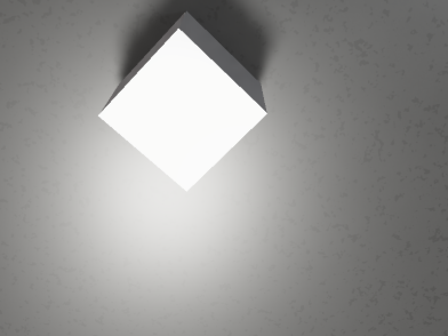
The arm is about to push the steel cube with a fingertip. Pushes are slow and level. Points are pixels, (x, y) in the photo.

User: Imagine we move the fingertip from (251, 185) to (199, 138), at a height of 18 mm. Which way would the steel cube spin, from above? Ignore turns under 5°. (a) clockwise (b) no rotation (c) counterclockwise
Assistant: a
